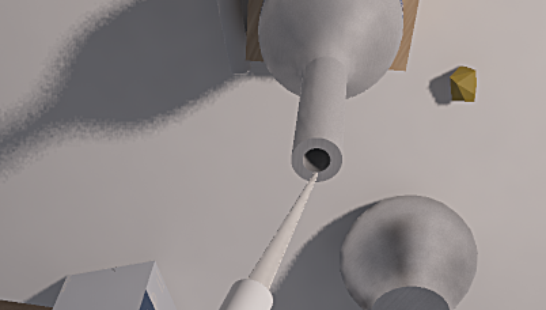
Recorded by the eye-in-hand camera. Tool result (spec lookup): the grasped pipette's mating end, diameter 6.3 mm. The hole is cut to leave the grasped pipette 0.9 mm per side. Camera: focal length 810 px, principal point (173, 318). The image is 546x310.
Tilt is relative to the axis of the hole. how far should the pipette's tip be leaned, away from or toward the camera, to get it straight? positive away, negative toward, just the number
+2°

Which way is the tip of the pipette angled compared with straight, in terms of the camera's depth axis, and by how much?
Toward the camera, 2°

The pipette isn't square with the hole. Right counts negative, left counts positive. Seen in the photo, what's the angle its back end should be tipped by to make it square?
-13°

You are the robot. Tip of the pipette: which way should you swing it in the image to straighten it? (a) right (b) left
b

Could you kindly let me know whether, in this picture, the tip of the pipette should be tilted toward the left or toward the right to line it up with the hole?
The tip should be tilted toward the left.

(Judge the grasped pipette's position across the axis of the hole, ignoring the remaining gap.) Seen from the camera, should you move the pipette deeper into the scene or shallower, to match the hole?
Deeper

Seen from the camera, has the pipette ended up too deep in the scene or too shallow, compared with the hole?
Too shallow

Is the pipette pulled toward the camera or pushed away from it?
pulled
